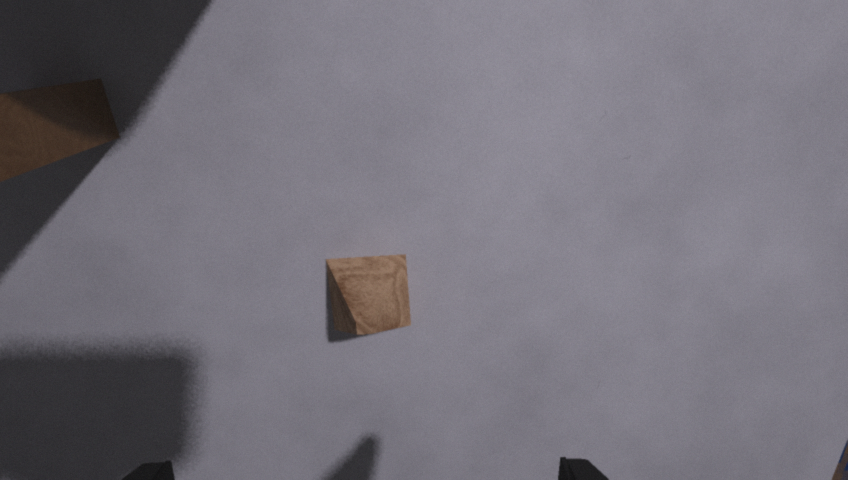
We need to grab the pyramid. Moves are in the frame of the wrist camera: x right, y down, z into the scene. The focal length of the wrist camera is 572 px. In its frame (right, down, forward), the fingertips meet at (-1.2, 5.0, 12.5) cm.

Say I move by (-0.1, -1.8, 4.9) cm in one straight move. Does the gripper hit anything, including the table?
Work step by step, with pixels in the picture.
Path of the gripper's tip: (367, 470) to (380, 345)
Height above the table: 10.1 cm to 4.8 cm
Nothing is in the way.
Answer: No.

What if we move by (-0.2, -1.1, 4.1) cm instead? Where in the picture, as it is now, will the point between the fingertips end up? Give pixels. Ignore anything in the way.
(373, 374)

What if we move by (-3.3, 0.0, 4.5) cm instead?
(270, 409)
